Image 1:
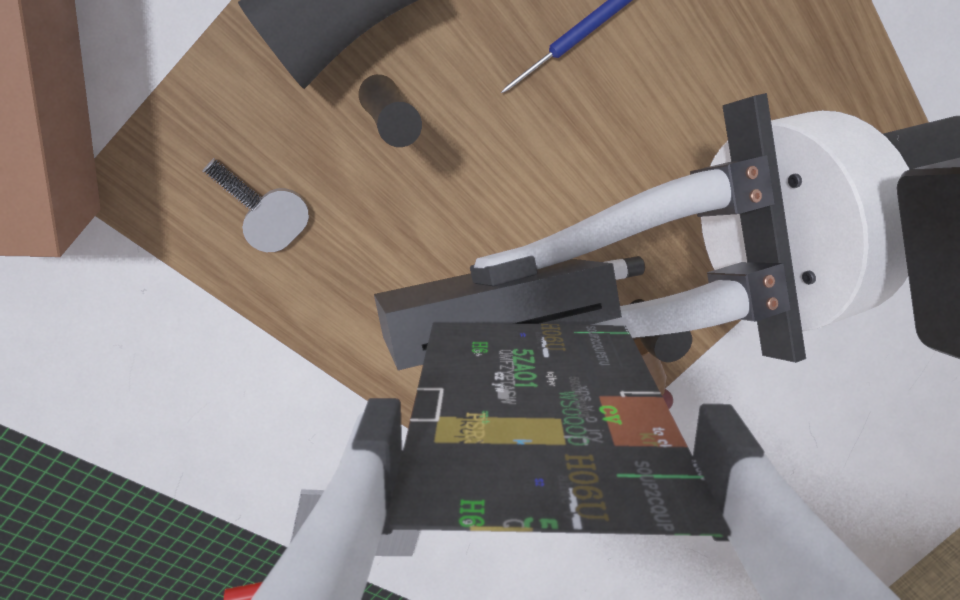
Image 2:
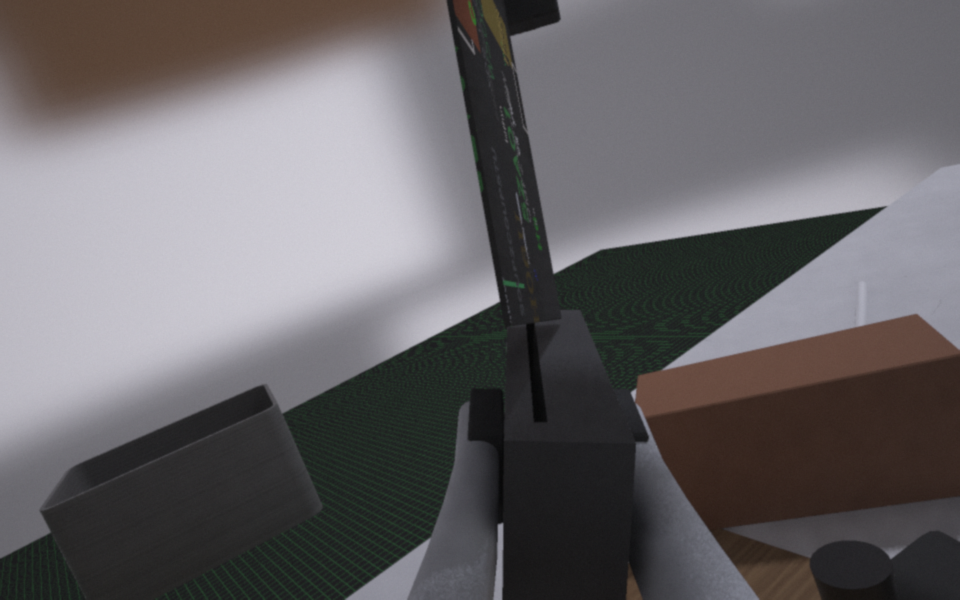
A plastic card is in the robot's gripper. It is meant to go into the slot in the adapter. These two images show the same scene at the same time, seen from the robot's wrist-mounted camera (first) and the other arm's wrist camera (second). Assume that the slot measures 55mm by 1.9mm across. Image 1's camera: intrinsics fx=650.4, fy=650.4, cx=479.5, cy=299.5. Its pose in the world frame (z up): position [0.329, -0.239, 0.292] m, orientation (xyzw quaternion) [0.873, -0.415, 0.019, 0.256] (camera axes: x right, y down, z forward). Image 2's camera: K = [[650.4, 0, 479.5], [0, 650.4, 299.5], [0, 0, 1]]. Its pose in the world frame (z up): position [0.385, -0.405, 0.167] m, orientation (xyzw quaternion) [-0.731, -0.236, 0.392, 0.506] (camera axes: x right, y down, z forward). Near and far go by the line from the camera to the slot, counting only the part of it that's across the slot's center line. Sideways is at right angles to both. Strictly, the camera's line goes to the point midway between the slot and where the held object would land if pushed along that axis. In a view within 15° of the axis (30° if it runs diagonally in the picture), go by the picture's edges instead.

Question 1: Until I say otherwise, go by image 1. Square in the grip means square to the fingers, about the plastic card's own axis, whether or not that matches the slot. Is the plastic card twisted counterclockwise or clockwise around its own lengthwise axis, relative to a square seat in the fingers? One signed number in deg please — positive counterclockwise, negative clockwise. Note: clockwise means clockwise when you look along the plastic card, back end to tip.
0
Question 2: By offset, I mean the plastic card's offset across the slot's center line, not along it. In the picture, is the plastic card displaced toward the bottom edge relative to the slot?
No
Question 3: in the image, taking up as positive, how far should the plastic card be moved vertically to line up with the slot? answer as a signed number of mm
-2.1 mm
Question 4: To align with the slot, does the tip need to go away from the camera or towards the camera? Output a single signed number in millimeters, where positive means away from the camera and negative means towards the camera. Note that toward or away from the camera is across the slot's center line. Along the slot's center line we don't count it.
-1.4
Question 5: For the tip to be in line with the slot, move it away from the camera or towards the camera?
Towards
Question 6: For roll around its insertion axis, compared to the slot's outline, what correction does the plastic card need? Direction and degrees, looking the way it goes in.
Counterclockwise 10°
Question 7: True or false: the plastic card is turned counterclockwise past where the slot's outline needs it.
False
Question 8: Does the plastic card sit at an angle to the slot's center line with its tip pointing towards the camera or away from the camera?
Away
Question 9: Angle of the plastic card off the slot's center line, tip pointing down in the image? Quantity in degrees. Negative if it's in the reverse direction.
-18
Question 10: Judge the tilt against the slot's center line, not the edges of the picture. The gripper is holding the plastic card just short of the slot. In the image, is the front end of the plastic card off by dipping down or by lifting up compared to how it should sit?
up
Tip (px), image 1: (529, 325)
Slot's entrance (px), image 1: (514, 326)
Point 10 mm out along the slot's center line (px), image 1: (524, 331)
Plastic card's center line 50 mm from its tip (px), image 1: (541, 415)
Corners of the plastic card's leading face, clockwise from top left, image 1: (437, 322), (620, 325), (620, 328), (437, 325)
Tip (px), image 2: (539, 322)
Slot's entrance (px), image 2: (533, 358)
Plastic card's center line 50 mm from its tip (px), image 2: (488, 39)
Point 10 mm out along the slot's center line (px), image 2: (535, 303)
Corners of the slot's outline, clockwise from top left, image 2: (525, 318), (534, 318), (547, 421), (533, 420)
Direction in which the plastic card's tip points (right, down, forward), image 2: [0.17, 0.98, -0.05]
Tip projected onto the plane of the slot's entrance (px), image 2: (538, 362)
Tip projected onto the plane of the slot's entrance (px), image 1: (521, 321)
